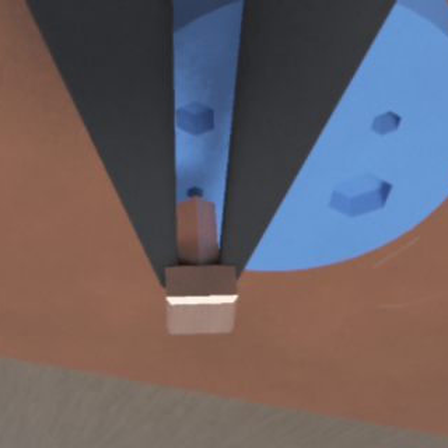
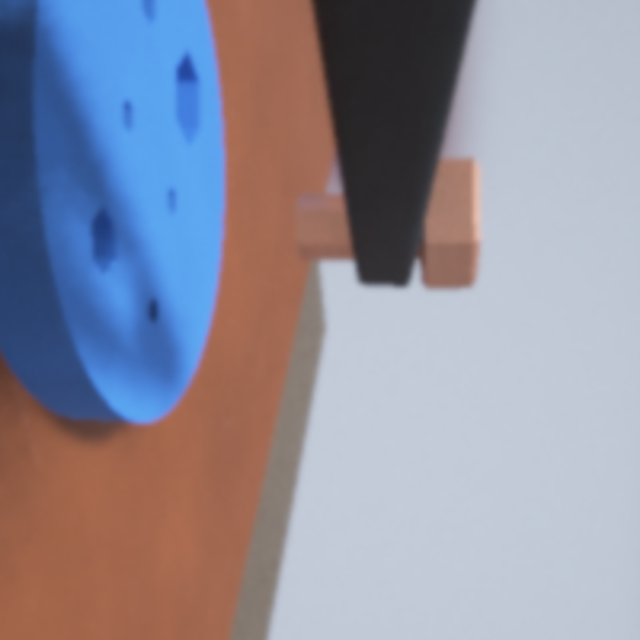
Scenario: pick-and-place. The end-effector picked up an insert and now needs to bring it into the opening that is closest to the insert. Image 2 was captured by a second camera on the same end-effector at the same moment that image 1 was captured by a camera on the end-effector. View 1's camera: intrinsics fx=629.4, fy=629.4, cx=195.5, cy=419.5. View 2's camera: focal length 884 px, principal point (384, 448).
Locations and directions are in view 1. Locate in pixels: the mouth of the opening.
(195, 119)
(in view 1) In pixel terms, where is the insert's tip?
(195, 211)
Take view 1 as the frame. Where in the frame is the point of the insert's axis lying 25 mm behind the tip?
(200, 302)
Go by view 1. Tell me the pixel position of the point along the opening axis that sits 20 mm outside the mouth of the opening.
(193, 179)
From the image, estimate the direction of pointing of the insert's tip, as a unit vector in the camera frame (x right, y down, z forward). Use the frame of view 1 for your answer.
[-0.05, -0.93, 0.36]
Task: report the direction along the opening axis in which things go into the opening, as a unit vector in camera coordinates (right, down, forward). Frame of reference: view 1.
[0.02, -0.93, 0.36]
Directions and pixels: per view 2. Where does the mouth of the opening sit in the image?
(104, 241)
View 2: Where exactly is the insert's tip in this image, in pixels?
(299, 228)
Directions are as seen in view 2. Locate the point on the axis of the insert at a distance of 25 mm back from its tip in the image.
(452, 225)
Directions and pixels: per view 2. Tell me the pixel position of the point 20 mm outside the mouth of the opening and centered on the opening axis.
(217, 246)
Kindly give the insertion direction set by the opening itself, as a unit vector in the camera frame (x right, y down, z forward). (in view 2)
[-1.00, -0.06, 0.07]
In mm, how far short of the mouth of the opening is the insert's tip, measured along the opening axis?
35.2 mm
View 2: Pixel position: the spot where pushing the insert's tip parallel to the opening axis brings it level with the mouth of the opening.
(92, 219)
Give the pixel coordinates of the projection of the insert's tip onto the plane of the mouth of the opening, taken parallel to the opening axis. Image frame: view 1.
(197, 100)
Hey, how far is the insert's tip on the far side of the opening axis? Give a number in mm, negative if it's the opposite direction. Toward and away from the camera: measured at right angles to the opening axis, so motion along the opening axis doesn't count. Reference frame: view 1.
-6.2
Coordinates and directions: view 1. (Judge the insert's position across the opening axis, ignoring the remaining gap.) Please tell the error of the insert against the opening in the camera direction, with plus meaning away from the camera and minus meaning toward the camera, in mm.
-6.2 mm
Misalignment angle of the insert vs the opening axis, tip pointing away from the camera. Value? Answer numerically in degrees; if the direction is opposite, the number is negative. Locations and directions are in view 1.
0
